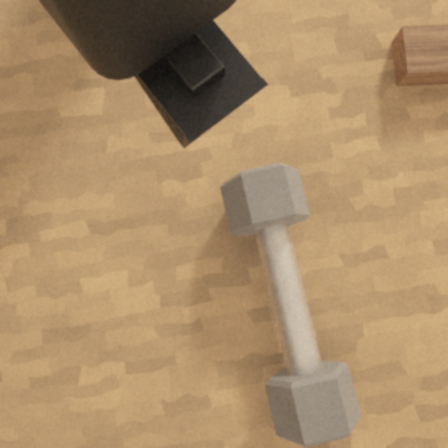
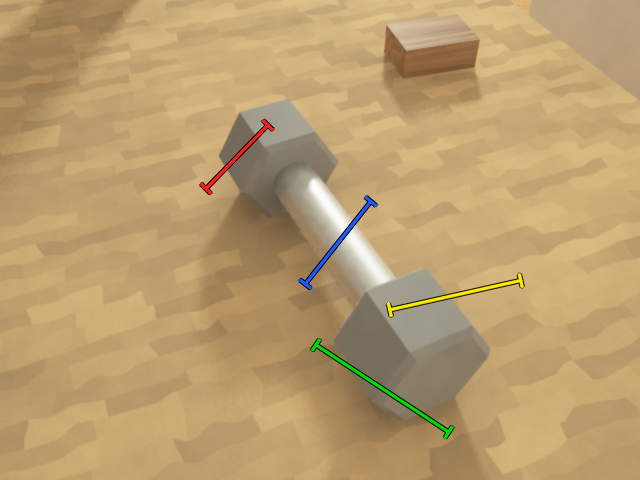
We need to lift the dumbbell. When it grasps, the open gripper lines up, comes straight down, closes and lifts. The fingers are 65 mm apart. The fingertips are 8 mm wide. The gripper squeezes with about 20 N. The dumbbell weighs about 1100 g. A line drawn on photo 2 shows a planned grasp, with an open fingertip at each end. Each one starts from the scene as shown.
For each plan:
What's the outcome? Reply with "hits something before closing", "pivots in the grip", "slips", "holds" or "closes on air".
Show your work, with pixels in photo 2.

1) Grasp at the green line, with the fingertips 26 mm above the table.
Open fingertips: (315, 344) and (448, 432)
Way in: clear.
The fingers overlap it by 19 mm from their tips.
They meet a corner or a slope.
That's too steep for friction to hold.
Answer: slips

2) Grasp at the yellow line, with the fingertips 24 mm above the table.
Open fingertips: (389, 309) and (520, 280)
Way in: a finger hits the dumbbell at (393, 281).
Answer: hits something before closing
